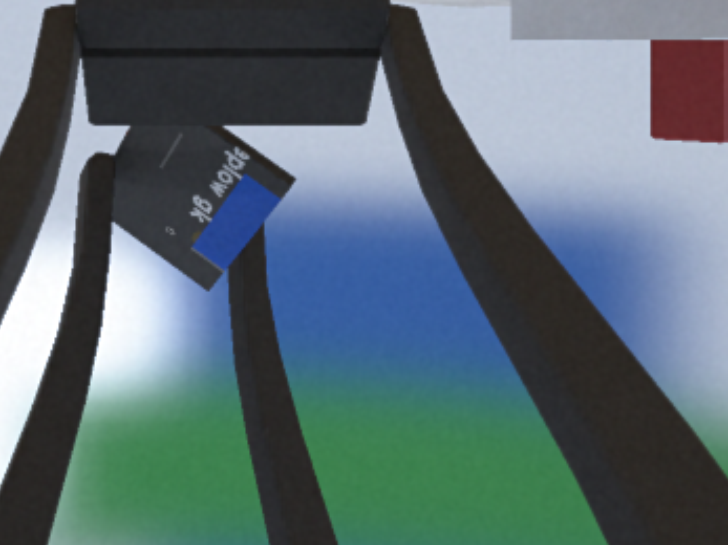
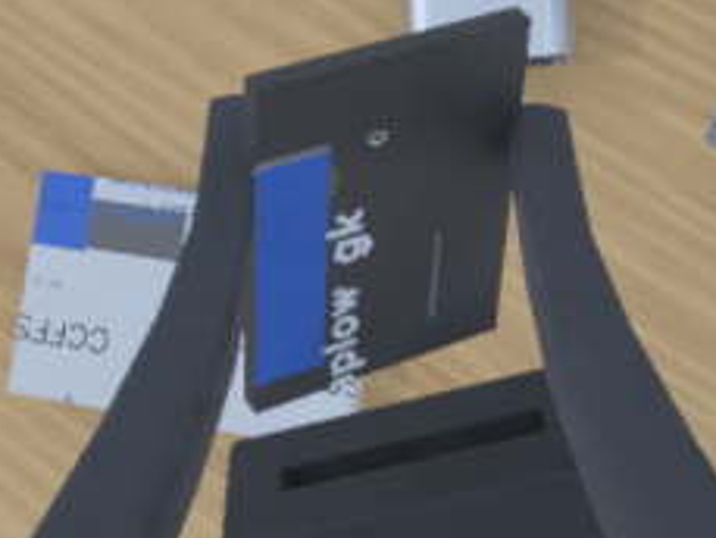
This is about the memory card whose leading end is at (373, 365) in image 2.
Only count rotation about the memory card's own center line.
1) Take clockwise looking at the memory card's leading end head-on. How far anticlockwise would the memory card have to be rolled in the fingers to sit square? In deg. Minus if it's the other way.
29.8
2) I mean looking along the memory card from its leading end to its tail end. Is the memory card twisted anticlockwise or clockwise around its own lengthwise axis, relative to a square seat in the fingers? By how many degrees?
clockwise, 29.8 degrees
